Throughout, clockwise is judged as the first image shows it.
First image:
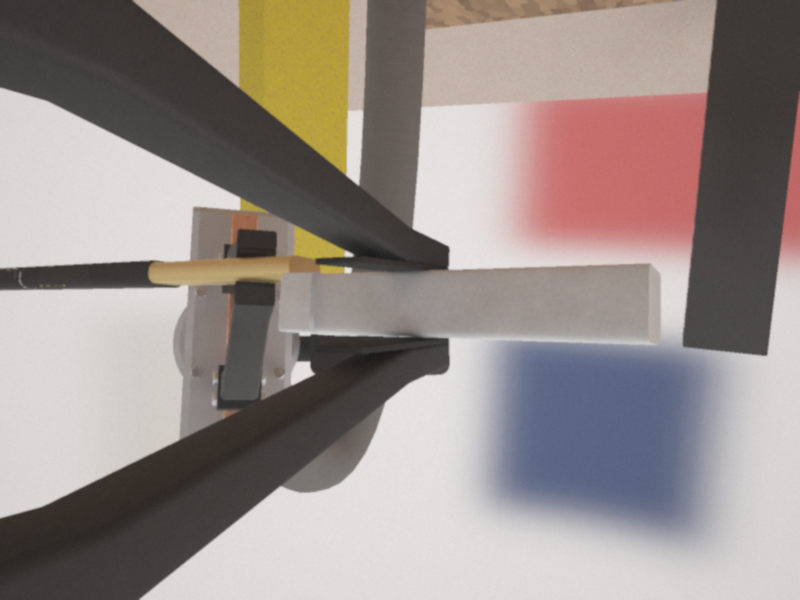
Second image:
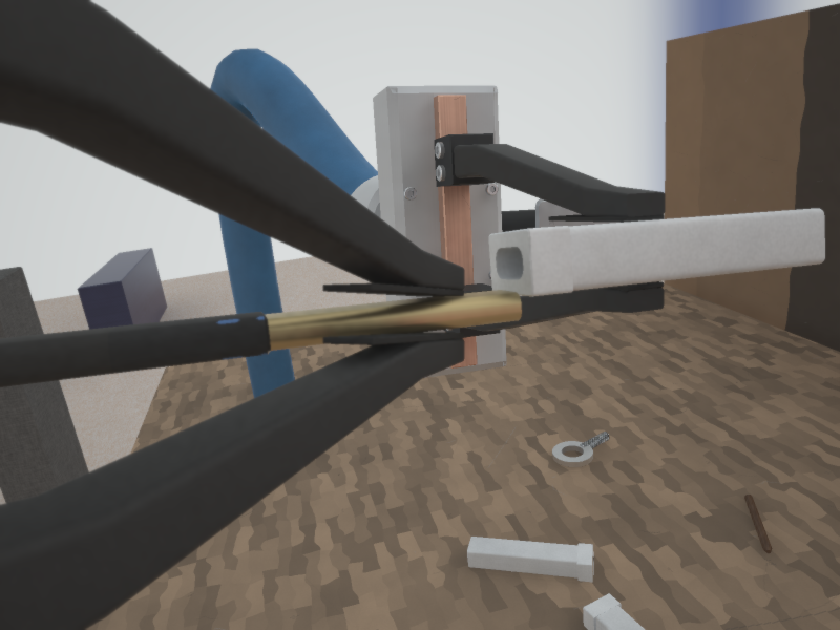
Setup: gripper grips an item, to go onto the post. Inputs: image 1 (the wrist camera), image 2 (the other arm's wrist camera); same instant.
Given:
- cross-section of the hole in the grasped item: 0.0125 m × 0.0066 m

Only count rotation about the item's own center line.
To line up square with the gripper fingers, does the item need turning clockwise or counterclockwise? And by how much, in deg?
Counterclockwise, 5°
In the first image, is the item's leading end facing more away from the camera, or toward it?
Away
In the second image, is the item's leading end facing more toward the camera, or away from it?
Toward
